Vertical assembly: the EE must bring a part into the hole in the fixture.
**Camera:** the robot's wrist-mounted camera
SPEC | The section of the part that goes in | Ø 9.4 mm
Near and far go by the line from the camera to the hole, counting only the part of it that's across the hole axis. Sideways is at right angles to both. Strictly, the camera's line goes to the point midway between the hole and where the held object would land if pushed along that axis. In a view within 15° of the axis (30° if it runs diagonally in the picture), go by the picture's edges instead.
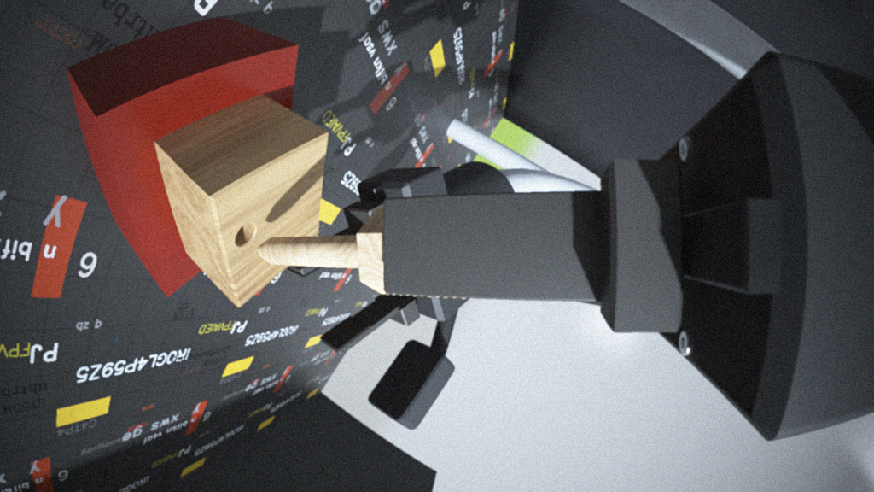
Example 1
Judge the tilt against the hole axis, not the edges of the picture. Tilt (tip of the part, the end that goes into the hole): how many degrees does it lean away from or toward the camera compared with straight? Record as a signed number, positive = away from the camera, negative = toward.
24°

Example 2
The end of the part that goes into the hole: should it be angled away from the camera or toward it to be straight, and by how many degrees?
Toward the camera, 24°

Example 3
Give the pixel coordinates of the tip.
[263, 250]

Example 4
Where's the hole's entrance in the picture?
[246, 234]

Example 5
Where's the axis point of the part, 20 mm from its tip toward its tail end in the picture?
[303, 251]

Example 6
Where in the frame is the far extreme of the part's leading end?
[267, 253]

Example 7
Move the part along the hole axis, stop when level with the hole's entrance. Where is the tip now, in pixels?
[245, 235]
